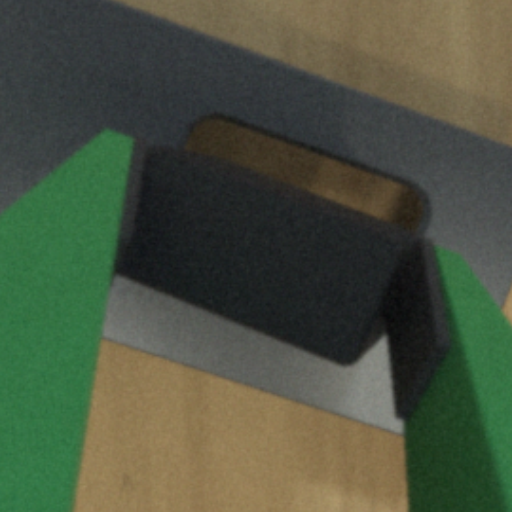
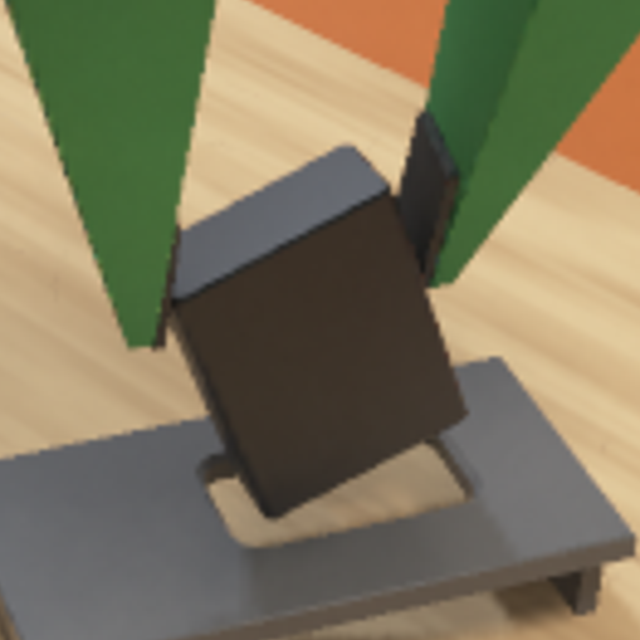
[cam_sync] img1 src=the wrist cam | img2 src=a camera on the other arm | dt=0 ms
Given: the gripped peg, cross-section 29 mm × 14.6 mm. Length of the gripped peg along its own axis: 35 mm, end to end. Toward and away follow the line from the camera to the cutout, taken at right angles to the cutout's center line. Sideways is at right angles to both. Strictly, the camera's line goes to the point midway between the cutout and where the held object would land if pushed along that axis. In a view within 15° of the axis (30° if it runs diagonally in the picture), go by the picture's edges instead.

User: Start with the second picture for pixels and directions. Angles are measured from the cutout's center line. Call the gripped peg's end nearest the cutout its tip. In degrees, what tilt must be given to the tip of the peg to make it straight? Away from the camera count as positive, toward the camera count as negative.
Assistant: -2°

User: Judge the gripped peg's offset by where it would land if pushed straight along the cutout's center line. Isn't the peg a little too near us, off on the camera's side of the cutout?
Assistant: Yes

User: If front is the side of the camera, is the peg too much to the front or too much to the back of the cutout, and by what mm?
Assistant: Too much to the front, 1.5 mm.

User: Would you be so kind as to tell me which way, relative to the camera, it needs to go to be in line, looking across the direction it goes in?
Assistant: Away from the camera

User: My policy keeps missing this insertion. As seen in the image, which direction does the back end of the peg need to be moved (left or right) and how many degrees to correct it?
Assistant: Right, 20 degrees

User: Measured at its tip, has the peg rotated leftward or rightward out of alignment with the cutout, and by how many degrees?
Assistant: Rightward, 20°

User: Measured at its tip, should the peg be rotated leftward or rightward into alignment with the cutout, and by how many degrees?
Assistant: Leftward, 20°

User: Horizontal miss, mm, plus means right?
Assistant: 1.3 mm

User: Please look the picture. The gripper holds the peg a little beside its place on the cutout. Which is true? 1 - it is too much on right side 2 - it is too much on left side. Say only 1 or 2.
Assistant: 1
